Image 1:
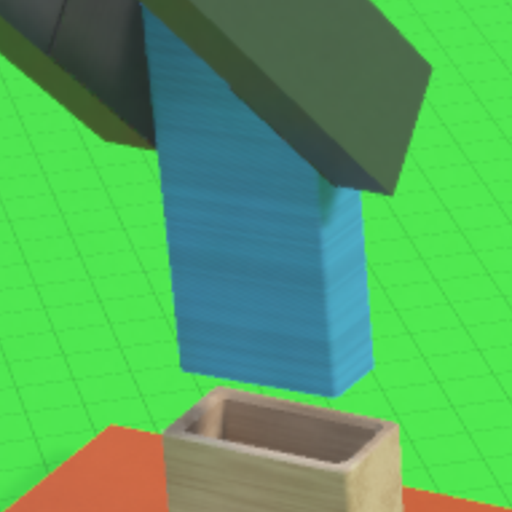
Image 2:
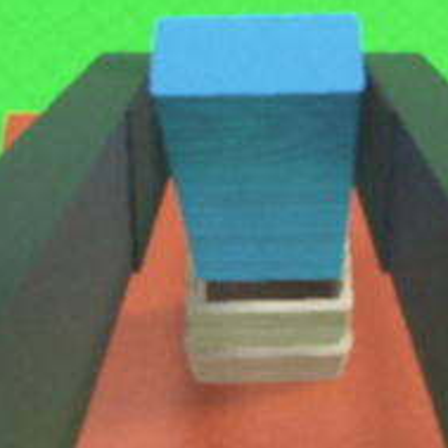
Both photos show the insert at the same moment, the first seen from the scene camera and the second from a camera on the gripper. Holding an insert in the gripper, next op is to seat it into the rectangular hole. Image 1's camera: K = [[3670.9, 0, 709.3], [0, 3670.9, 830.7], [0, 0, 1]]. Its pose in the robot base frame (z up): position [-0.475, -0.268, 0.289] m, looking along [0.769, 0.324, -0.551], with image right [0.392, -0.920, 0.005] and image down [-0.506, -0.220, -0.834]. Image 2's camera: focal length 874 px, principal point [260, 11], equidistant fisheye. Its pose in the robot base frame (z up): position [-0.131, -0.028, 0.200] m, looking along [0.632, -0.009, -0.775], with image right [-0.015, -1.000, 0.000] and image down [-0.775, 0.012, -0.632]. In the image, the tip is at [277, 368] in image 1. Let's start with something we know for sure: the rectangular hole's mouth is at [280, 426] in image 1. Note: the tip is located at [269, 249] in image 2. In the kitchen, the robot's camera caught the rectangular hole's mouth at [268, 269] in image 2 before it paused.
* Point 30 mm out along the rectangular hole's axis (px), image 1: [267, 231]
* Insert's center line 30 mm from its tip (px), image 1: [258, 166]
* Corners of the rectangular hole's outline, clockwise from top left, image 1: [180, 428], [222, 393], [380, 425], [340, 462]
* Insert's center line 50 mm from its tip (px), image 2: [258, 86]
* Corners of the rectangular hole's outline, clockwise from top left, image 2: [199, 240], [336, 238], [339, 297], [198, 300]
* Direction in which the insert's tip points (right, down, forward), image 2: [0.04, 0.64, 0.77]
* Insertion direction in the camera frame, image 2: [0.00, 0.63, 0.78]
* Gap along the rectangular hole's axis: 9.3 mm
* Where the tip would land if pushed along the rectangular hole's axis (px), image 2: [269, 269]
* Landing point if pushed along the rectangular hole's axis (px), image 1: [281, 426]

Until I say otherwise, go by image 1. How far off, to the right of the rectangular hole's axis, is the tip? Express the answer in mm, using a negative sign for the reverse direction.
0.1
